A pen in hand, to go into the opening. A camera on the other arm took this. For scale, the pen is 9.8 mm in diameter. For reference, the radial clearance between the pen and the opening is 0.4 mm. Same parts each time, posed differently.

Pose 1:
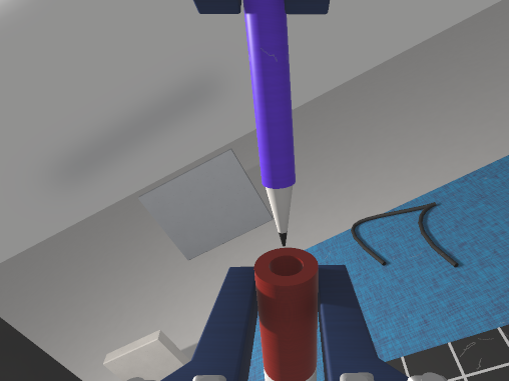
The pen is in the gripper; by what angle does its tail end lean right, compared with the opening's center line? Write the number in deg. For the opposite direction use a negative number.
-2

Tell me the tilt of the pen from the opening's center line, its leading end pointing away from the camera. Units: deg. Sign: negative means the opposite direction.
-1

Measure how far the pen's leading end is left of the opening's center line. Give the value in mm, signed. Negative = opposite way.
0.5

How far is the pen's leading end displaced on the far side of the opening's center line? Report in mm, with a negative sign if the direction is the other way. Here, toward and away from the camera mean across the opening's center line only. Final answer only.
8.0

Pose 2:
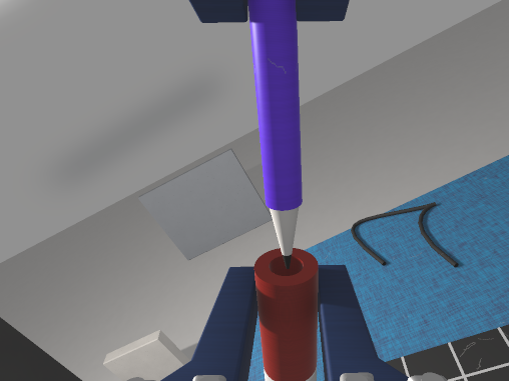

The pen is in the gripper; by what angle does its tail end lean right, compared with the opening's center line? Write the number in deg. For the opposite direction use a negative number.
-1

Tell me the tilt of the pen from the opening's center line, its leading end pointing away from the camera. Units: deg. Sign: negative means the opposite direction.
0

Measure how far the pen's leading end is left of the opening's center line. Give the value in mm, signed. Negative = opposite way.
-0.5

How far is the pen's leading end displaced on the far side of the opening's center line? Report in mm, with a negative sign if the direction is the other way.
-3.1

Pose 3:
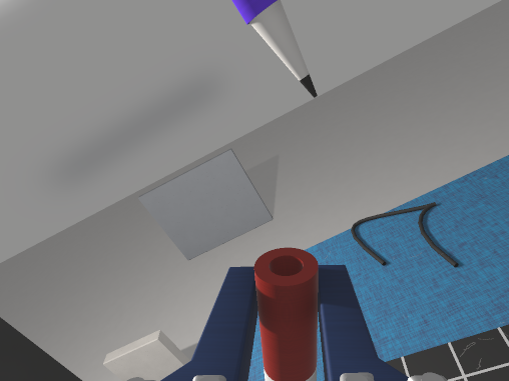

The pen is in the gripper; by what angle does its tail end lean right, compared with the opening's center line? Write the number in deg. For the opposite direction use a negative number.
-32

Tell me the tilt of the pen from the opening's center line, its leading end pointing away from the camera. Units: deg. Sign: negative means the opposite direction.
-2

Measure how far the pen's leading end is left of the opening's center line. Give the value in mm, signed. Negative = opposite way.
-8.9

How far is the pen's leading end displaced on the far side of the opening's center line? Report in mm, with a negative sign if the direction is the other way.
5.4

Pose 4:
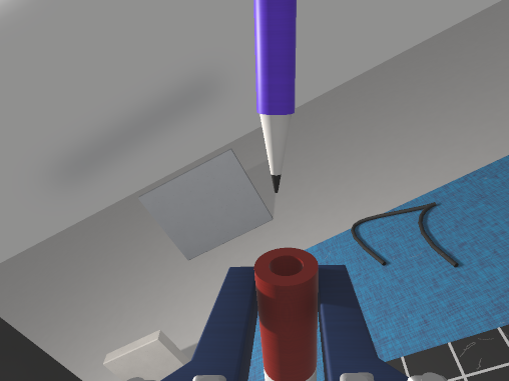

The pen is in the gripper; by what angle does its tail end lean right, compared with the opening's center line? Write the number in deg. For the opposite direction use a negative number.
2

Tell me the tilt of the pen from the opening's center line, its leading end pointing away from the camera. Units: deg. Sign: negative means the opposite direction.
-5

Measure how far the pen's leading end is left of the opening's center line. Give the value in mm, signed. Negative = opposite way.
1.9

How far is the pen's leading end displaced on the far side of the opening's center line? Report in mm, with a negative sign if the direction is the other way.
4.8

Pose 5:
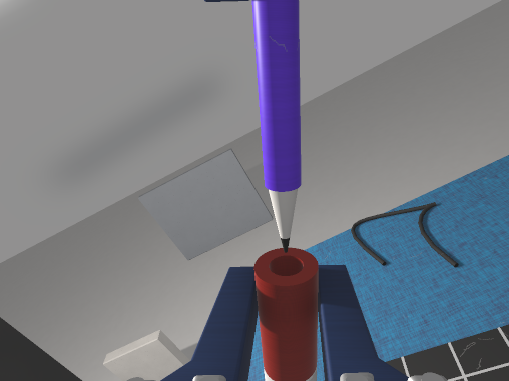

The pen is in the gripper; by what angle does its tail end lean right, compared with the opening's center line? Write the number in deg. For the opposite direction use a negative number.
0

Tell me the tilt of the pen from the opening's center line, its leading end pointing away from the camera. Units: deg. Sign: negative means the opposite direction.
0

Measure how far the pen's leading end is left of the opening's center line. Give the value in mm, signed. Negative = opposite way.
0.0

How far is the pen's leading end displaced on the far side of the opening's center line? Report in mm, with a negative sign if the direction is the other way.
0.0

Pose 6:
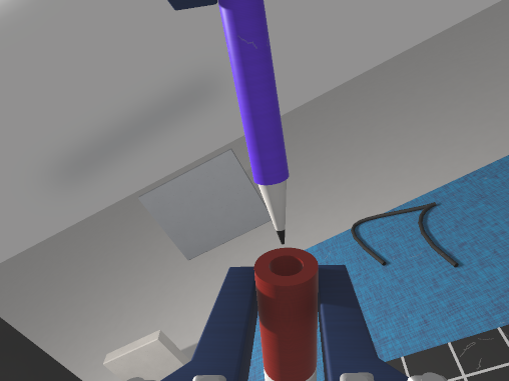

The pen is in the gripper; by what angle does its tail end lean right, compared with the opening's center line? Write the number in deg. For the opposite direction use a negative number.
-6

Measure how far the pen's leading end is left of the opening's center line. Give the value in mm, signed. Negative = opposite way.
0.7

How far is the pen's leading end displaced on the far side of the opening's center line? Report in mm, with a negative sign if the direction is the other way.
3.8
